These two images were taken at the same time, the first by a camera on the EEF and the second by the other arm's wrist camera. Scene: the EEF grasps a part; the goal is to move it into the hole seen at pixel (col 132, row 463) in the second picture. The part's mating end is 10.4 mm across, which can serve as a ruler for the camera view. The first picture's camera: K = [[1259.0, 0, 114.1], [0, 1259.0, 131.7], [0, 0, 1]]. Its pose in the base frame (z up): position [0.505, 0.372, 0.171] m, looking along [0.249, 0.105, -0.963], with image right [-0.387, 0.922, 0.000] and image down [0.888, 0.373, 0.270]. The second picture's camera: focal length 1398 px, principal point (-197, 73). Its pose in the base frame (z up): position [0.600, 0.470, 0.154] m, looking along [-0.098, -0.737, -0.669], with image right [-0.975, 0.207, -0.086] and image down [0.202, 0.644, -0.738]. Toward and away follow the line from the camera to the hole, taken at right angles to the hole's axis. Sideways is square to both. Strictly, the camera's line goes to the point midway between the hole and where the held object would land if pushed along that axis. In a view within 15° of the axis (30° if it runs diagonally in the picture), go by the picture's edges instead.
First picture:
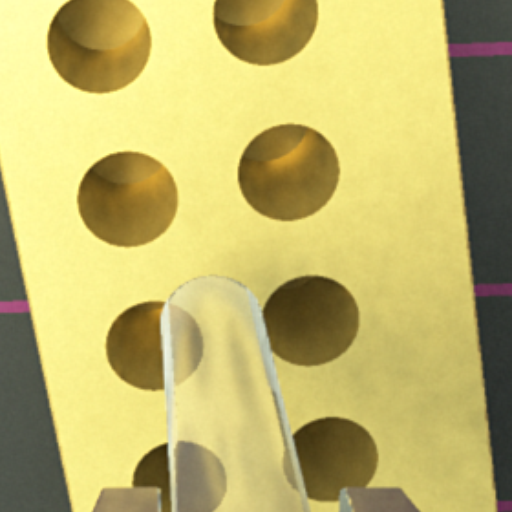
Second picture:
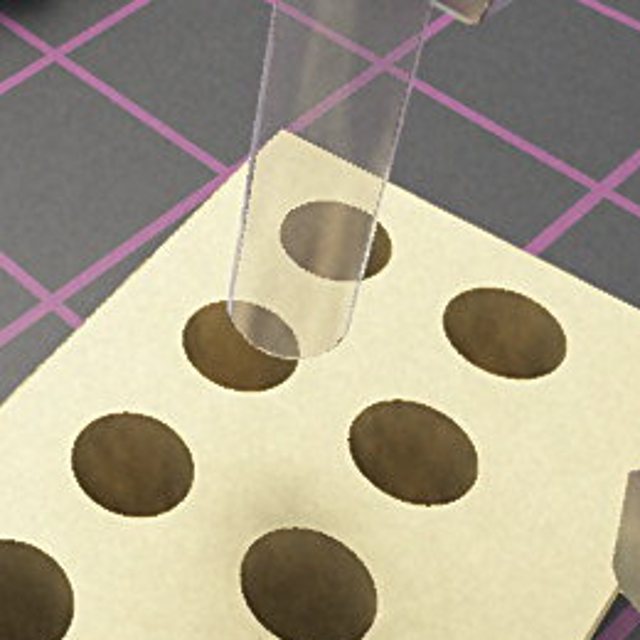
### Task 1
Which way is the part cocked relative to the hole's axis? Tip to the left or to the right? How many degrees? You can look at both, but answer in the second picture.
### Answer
0.9° right
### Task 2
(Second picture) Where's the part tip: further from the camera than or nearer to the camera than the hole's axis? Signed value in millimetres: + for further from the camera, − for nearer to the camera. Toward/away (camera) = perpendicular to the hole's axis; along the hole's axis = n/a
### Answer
6.8
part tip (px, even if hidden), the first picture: (211, 318)
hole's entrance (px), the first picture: (154, 346)
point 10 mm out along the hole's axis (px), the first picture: (157, 385)
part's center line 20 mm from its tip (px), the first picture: (225, 416)
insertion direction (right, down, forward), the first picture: [0.00, -0.27, 0.96]
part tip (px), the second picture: (287, 315)
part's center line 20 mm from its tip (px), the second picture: (319, 158)
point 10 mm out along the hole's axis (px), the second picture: (140, 403)
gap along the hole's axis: 18.5 mm
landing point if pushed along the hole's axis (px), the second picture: (259, 434)
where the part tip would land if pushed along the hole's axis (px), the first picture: (199, 253)
